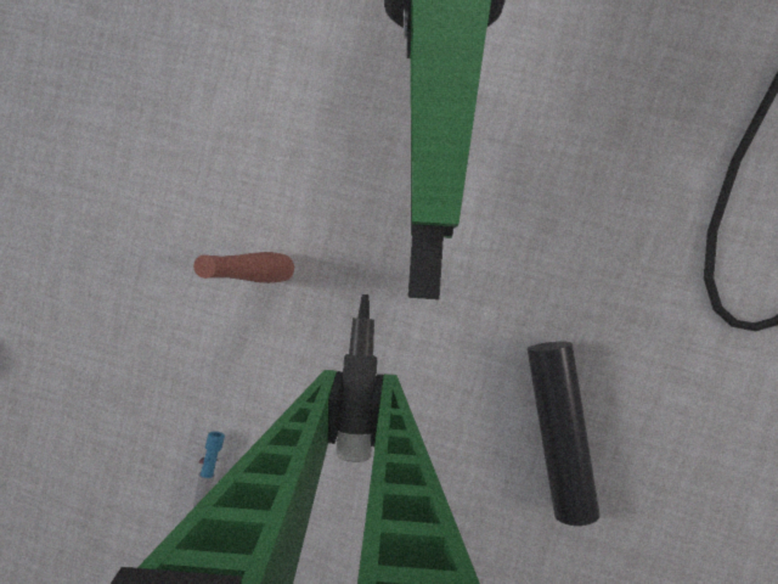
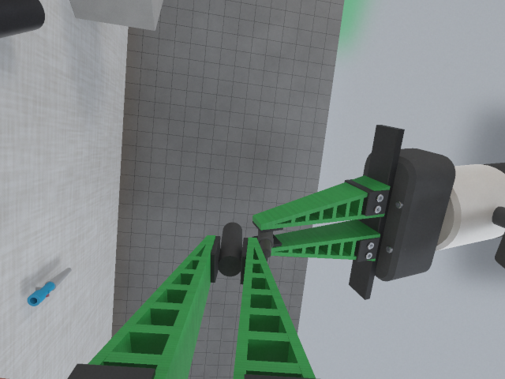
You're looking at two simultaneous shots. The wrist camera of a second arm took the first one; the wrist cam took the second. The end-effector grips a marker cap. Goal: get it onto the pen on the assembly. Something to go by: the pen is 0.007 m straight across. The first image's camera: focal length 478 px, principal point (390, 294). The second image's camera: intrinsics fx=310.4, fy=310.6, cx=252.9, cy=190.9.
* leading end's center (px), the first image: (423, 298)
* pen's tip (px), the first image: (365, 294)
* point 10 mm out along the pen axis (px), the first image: (367, 259)
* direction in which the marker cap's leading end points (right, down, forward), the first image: [-0.07, 1.00, -0.01]
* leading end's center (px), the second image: (232, 230)
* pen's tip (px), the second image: (265, 260)
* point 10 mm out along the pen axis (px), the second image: (265, 271)
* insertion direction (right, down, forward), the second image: [0.03, -0.34, 0.94]
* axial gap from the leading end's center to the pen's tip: 1 mm
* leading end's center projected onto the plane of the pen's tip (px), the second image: (232, 229)
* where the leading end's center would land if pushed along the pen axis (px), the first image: (423, 302)

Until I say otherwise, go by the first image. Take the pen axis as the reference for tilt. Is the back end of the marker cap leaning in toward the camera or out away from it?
toward

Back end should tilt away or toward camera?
away

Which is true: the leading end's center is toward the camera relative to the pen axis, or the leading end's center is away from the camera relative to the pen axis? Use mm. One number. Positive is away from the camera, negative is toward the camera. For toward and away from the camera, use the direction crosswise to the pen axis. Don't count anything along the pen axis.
+18

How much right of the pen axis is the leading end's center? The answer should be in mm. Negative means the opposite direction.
+18

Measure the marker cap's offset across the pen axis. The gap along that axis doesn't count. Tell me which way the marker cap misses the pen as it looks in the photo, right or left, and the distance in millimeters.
Right, 18 millimeters
